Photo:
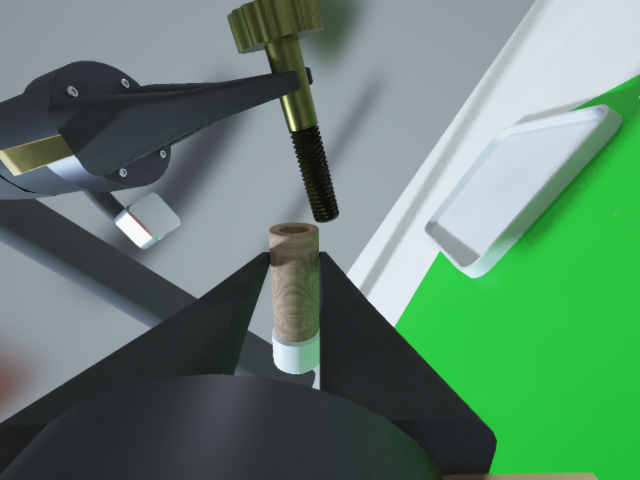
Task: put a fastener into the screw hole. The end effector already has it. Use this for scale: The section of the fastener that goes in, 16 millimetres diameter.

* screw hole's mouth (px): (293, 228)
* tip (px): (326, 216)
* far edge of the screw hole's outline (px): (294, 224)
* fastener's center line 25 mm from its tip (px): (316, 177)
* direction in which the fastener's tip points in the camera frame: [0.24, 0.83, 0.51]
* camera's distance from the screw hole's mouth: 15.7 cm
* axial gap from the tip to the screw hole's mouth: 2 mm
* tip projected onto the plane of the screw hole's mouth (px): (326, 220)
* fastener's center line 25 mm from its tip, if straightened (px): (327, 173)
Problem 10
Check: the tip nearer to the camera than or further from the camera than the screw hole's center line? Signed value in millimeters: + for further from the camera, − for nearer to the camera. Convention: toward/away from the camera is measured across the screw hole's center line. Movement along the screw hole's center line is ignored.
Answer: +17
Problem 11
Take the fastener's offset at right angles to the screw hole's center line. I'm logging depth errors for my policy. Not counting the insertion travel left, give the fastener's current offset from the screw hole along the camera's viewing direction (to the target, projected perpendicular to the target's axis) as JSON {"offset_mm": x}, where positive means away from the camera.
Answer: {"offset_mm": 17}
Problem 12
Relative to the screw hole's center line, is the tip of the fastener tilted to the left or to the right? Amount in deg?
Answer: right, 14°
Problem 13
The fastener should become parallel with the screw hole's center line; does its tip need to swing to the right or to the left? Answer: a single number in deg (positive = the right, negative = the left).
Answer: -14
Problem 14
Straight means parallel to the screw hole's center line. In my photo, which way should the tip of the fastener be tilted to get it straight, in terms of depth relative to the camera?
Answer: Toward the camera
